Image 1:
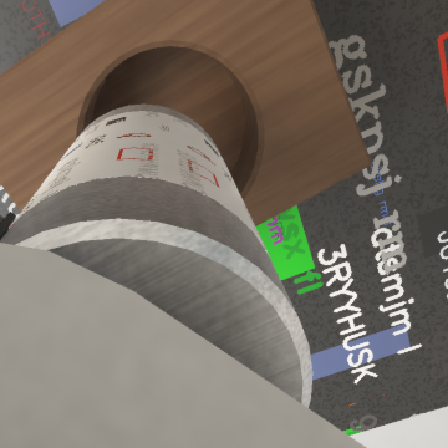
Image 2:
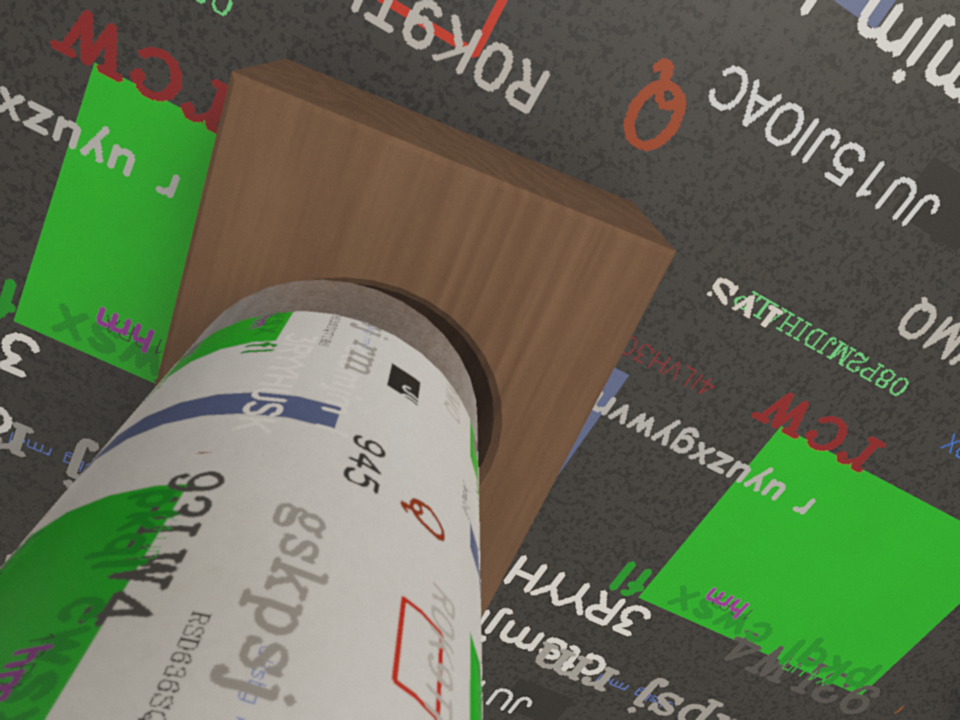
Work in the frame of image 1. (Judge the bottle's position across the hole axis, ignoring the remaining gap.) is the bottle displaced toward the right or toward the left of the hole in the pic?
toward the left
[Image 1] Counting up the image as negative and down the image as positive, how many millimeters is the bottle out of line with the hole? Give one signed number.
+11.4 mm
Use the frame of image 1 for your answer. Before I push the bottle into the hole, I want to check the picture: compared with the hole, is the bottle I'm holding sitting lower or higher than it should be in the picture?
lower
